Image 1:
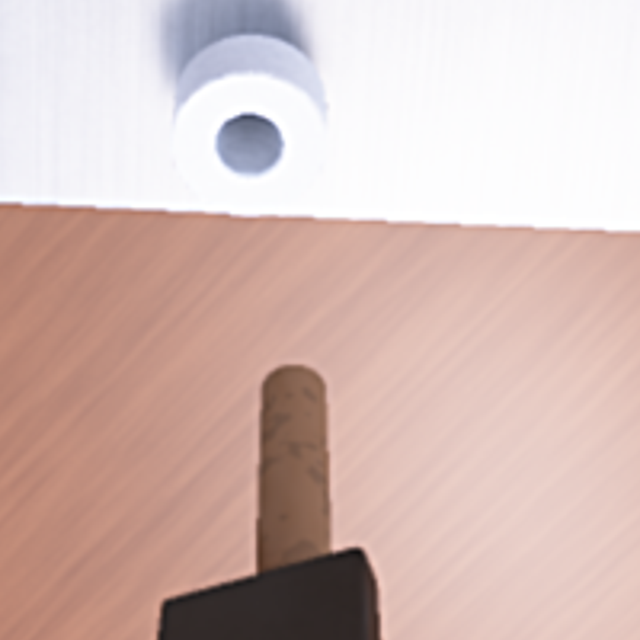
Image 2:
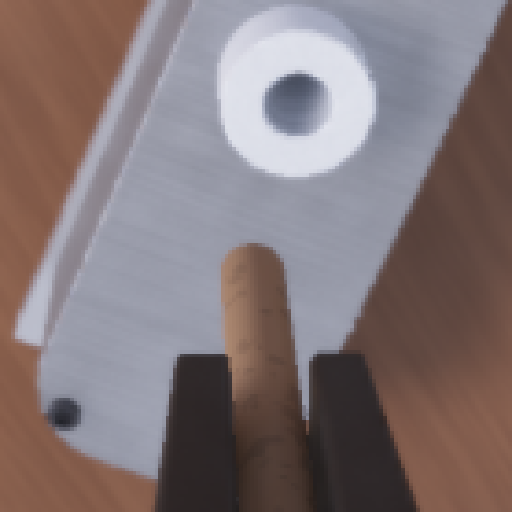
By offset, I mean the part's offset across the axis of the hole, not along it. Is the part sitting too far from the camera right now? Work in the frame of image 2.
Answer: Yes
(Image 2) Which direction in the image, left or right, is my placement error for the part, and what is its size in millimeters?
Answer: Left, 7 mm
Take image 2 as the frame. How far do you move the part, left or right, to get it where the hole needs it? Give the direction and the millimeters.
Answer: 7 mm right
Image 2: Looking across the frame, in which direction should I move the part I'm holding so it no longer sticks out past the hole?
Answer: To the right.
